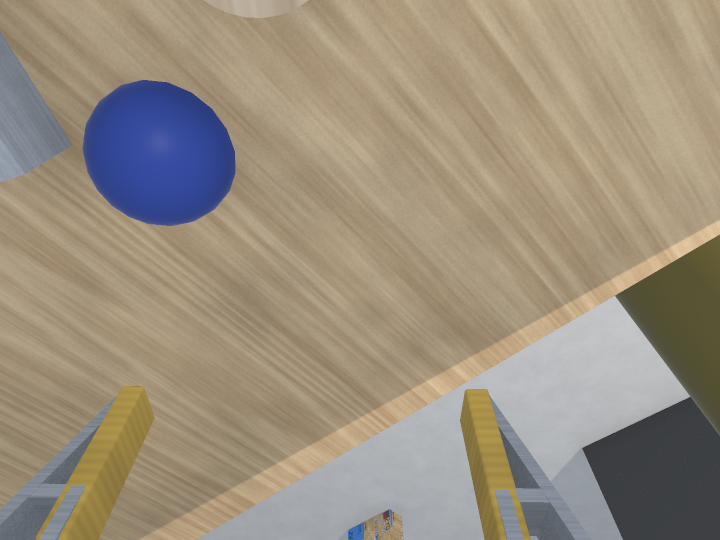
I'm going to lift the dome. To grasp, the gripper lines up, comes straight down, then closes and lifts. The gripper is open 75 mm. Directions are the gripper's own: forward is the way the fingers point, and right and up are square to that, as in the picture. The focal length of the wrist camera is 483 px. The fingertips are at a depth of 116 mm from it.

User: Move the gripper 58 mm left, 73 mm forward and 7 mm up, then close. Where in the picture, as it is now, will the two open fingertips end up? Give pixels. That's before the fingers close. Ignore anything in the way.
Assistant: [61, 232] and [269, 234]

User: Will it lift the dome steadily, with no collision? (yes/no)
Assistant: no

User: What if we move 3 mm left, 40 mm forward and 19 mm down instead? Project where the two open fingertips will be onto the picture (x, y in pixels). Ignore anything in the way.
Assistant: [198, 349] and [424, 351]

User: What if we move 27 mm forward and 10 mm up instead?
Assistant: [178, 303] and [449, 305]

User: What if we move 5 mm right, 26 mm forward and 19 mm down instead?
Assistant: [214, 379] and [457, 381]

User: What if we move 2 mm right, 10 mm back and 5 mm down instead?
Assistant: [148, 452] and [475, 455]
